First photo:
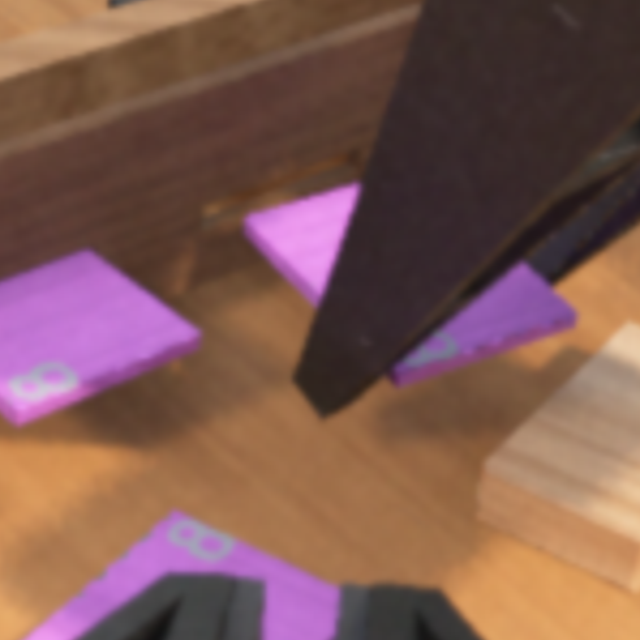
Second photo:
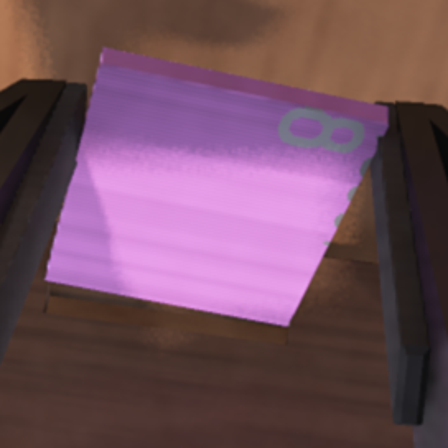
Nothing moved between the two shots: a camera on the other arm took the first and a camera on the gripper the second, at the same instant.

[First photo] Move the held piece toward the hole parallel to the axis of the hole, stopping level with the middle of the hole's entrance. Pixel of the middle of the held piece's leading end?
x=284, y=168
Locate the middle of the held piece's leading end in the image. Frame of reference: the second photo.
x=168, y=295
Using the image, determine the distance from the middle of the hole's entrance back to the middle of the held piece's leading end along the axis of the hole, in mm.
8 mm
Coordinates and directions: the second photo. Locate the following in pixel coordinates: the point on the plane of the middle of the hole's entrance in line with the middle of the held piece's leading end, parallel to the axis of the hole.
x=165, y=338
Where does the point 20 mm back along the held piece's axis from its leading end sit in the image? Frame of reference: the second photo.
x=214, y=173
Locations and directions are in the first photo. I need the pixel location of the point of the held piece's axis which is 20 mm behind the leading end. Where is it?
x=427, y=290
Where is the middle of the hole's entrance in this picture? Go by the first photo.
x=284, y=187
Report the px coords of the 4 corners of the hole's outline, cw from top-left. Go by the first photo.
x=203, y=206, x=362, y=146, x=359, y=170, x=202, y=230
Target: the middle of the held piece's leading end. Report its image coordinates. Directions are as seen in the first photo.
x=331, y=198
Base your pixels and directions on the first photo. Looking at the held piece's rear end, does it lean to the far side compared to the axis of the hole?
No
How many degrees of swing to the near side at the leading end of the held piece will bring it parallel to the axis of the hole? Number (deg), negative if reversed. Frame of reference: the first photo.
6
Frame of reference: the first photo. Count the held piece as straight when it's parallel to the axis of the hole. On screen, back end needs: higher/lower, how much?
Higher, 8°
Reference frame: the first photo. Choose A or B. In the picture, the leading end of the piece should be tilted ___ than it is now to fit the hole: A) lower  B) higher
A
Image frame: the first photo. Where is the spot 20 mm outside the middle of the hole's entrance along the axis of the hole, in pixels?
x=398, y=262
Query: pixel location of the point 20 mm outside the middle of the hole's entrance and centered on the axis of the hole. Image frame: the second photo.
x=172, y=203
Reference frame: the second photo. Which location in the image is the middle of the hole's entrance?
x=166, y=314
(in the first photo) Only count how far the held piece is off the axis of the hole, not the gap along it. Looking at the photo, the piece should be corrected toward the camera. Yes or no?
No
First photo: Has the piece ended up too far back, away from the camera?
No
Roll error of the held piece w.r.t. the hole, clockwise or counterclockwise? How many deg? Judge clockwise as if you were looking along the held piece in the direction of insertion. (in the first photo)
Counterclockwise, 2°
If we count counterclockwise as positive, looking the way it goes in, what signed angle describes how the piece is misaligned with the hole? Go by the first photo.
2°
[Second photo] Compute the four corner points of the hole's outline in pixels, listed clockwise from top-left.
x=49, y=284, x=289, y=316, x=286, y=344, x=42, y=312
